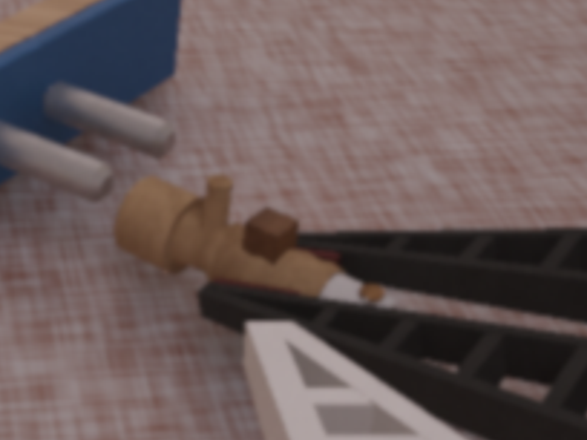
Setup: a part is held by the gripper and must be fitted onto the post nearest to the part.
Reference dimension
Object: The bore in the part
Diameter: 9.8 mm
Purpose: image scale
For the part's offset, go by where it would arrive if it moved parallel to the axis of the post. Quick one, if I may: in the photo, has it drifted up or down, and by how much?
Down, 2.8 mm
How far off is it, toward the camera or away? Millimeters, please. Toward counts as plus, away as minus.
-4.0 mm
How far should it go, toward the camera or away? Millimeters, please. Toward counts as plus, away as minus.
+4.0 mm
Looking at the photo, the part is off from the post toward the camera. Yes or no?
No
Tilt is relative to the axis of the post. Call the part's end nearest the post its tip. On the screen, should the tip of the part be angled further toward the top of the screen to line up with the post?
No
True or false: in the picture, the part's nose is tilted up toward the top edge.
True
